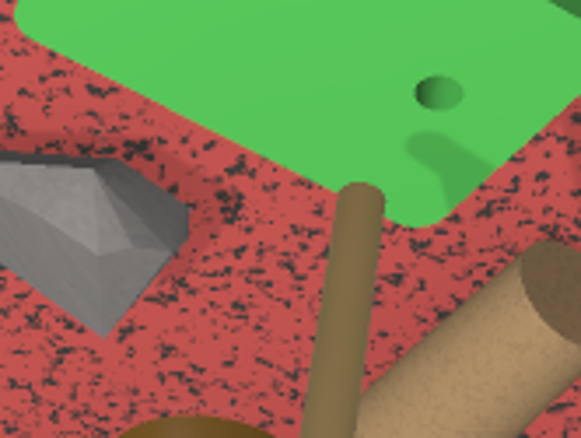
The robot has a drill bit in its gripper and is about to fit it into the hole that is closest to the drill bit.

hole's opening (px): [439, 93]
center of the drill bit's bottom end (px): [362, 195]
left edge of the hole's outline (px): [414, 92]
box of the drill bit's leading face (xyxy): [342, 181, 381, 208]
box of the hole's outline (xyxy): [414, 75, 463, 110]
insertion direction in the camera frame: [0.07, -0.62, 0.78]
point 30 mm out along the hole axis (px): [437, 340]
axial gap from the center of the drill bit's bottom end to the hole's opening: 11.1 mm
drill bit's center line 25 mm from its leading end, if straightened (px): [351, 417]
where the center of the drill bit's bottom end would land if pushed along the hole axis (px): [366, 111]
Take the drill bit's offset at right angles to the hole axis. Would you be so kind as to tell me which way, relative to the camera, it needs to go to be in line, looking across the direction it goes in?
Toward the camera
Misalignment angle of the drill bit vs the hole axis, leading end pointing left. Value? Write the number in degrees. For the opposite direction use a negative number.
-4.0
